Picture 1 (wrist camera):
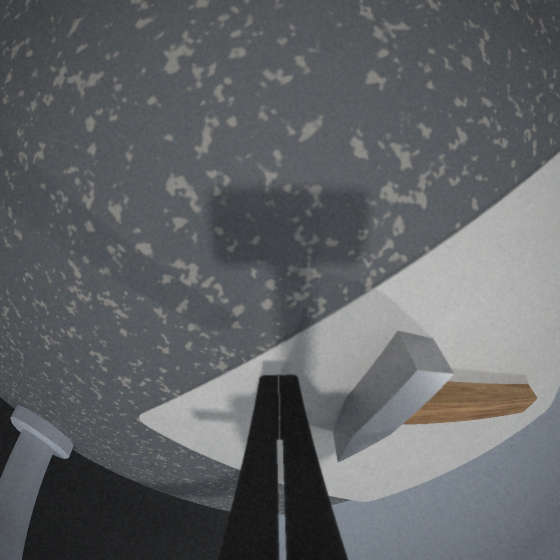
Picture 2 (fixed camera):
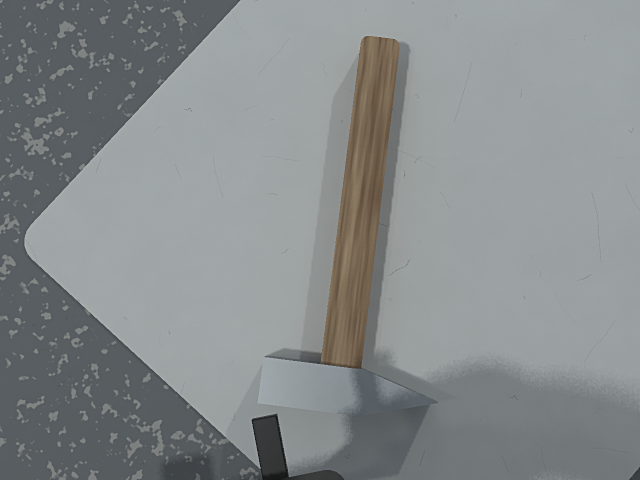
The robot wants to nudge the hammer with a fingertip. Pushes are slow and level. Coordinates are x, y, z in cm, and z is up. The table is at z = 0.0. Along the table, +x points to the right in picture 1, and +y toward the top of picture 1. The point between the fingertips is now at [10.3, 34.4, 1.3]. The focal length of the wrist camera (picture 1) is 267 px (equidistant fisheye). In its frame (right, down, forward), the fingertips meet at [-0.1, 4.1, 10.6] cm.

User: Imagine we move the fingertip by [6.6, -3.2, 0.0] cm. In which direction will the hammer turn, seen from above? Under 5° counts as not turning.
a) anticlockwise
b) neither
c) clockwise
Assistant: b

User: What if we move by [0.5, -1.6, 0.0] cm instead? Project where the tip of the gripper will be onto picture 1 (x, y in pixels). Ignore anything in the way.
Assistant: [289, 398]

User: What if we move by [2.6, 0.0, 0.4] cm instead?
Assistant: [340, 383]

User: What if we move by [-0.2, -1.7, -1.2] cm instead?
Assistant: [273, 379]

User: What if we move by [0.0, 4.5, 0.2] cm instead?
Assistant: [278, 290]
